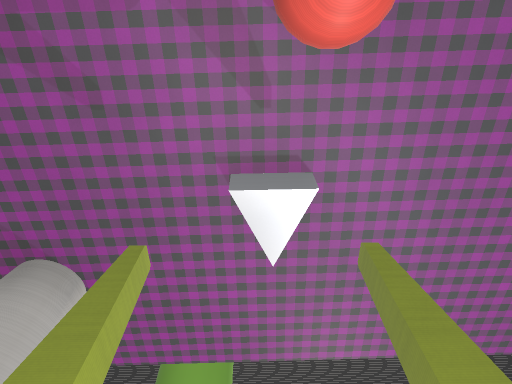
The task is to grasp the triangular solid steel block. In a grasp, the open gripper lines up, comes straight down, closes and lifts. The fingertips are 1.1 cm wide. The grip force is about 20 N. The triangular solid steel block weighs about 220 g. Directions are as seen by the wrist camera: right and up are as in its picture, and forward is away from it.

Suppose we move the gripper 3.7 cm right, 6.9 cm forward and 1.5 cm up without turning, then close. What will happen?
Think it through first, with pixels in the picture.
Open fingertips: (250, 206) and (382, 204)
Their height above the table: 1.0 cm
Way in: a finger hits the triangular solid steel block at (242, 209).
Answer: A finger hits the triangular solid steel block on the way in.

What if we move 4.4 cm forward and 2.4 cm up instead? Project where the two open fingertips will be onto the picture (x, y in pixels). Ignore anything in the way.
(177, 191) and (331, 189)

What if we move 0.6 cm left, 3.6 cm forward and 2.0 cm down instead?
(160, 281) and (322, 279)
